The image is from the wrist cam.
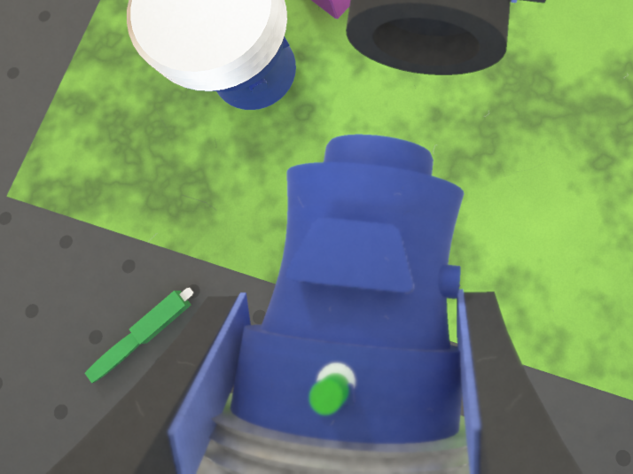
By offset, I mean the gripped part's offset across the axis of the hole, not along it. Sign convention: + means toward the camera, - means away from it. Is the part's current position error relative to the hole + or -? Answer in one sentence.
The error is -.

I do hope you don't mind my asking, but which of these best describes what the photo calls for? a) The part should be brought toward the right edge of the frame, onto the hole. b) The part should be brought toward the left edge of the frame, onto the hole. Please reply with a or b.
a

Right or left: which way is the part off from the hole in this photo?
It's off to the left.

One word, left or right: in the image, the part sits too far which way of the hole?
left
